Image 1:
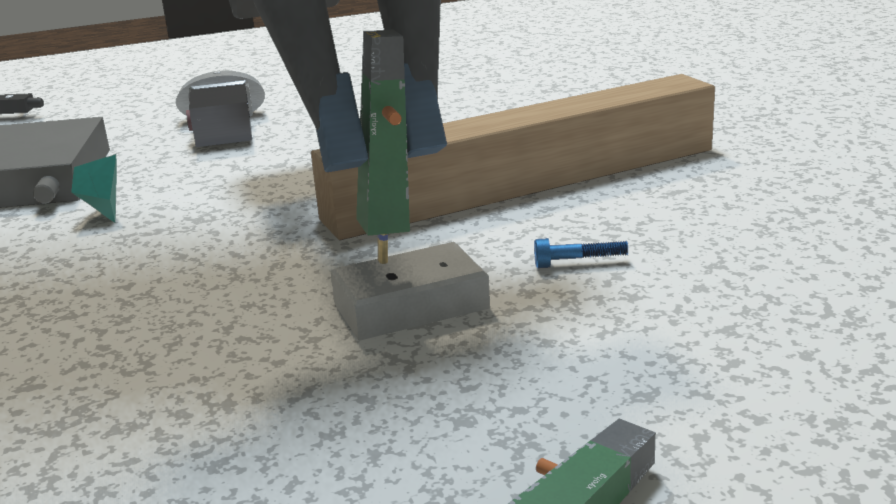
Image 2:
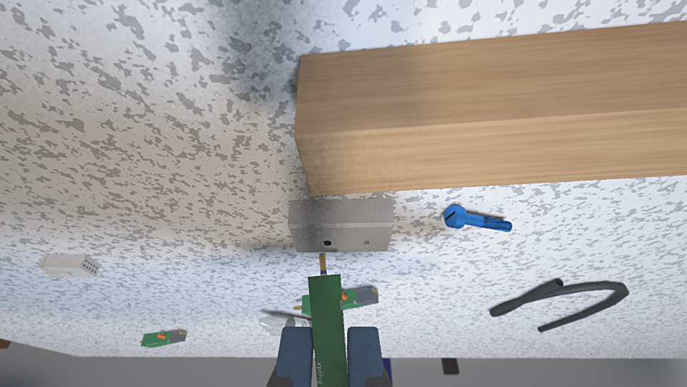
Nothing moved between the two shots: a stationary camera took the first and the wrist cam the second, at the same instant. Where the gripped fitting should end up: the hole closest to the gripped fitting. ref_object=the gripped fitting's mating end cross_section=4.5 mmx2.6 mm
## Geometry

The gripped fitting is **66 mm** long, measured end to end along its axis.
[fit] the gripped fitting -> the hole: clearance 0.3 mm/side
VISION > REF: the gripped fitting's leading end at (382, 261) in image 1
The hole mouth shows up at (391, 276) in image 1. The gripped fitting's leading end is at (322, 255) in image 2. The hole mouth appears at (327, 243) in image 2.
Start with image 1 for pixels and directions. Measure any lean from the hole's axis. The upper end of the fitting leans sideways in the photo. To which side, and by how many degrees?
Right, 5°
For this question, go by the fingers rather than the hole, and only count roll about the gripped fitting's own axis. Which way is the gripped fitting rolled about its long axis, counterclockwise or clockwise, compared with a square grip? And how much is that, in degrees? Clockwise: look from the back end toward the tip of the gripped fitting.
Hard to tell from this view: somewhere between 10° clockwise and 21° counterclockwise. I'd look again from closer, or from another side.
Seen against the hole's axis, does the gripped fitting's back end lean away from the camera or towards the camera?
away
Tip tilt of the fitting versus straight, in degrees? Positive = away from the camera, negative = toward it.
-2°
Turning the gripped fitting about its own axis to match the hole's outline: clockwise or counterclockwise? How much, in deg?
Hard to tell from this view: somewhere between 2° clockwise and 28° counterclockwise. A closer look or another angle would help.
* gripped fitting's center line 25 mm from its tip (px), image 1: (382, 180)
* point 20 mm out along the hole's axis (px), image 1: (385, 214)
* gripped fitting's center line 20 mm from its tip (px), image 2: (326, 304)
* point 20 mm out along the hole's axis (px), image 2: (326, 290)
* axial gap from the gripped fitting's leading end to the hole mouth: 5 mm
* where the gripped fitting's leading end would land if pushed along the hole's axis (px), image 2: (322, 242)
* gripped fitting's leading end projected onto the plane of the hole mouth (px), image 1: (384, 277)
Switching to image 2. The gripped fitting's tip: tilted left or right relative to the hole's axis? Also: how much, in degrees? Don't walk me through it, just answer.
6° left
